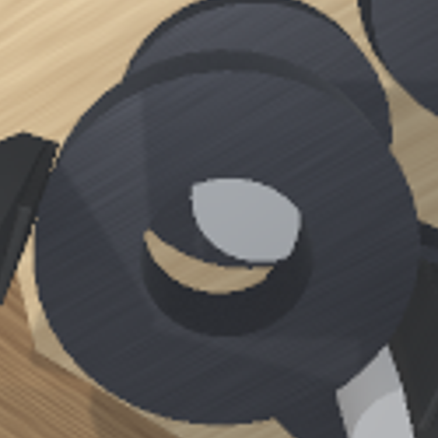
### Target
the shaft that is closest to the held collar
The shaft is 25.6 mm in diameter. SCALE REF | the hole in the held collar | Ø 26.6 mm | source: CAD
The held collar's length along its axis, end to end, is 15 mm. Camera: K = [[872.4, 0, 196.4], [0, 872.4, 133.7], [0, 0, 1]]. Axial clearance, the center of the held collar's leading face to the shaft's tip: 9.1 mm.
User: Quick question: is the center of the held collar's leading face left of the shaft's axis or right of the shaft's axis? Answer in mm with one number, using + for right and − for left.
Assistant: -7.8
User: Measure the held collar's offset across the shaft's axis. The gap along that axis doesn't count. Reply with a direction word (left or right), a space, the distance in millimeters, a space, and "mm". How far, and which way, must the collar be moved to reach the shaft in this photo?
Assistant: right 7.8 mm
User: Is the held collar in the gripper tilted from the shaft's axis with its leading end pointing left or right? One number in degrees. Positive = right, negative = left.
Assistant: -1
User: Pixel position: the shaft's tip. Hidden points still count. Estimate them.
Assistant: [263, 197]
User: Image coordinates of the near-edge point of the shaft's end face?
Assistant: [253, 130]
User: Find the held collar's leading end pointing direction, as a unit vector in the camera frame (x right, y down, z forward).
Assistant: [-0.04, -0.30, 0.95]
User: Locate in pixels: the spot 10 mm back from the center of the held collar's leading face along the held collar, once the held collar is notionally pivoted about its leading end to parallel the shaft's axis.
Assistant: [224, 248]
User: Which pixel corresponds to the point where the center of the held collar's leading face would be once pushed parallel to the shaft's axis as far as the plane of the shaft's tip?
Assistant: [219, 200]
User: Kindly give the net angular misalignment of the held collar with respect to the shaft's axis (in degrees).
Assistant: 2 degrees
